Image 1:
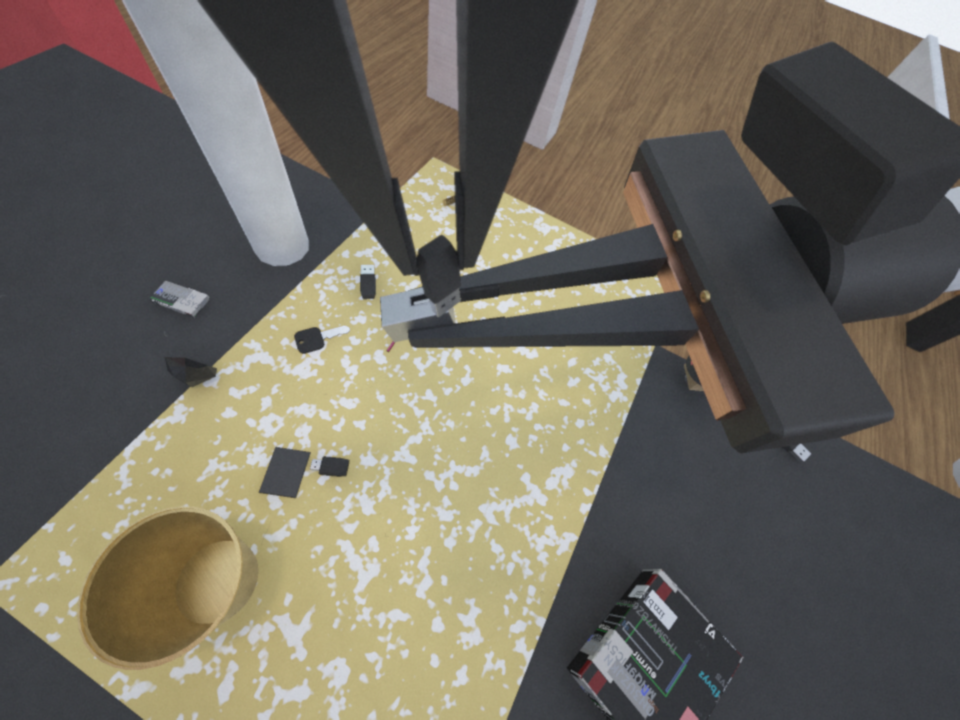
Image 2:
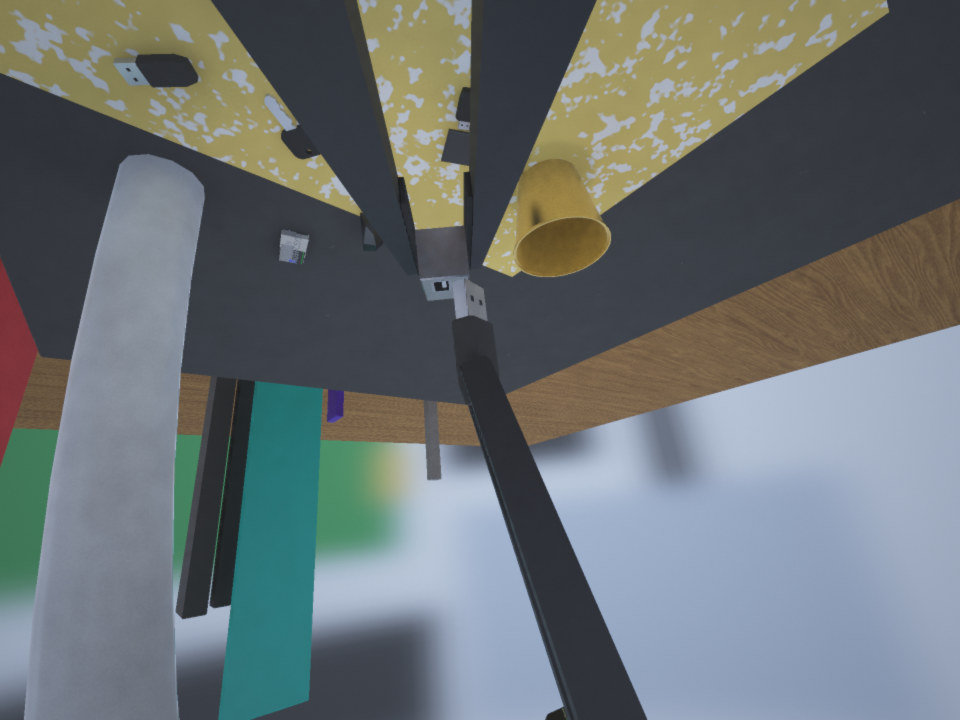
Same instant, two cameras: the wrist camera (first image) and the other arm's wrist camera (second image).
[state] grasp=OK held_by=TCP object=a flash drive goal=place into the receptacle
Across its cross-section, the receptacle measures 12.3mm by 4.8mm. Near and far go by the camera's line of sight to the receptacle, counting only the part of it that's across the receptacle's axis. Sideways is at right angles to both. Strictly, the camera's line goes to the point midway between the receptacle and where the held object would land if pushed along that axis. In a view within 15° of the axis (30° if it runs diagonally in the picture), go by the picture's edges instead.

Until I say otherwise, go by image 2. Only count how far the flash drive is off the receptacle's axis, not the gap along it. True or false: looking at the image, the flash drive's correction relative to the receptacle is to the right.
False
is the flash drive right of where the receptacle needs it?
yes
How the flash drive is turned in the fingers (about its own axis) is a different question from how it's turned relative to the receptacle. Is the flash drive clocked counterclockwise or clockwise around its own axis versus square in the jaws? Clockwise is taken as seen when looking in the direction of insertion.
Counterclockwise
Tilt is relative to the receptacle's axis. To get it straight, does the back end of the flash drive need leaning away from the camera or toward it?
Away from the camera
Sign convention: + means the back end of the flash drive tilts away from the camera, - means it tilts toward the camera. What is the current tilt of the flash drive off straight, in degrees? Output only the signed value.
-8
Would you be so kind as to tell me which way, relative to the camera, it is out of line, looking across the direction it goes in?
Toward the camera
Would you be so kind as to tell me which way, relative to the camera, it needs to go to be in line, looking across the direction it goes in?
Away from the camera
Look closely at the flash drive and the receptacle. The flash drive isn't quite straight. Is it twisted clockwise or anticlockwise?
anticlockwise
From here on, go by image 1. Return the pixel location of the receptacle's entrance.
(424, 298)
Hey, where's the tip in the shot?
(446, 306)
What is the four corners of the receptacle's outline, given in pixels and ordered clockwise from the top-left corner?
(410, 297), (437, 290), (438, 300), (410, 306)
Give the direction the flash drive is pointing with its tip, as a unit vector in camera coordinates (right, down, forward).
[0.03, 0.42, 0.91]
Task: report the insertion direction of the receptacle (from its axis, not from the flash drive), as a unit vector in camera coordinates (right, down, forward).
[0.17, 0.40, 0.90]
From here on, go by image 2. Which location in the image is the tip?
(468, 285)
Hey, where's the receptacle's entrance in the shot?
(441, 286)
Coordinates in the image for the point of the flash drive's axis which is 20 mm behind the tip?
(475, 347)
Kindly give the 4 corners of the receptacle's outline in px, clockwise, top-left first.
(433, 282), (448, 280), (449, 290), (435, 291)
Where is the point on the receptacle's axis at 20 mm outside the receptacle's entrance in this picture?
(448, 346)
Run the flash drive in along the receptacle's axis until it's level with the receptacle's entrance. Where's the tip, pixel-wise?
(467, 275)
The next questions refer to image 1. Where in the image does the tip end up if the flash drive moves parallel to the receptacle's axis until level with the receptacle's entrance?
(448, 309)
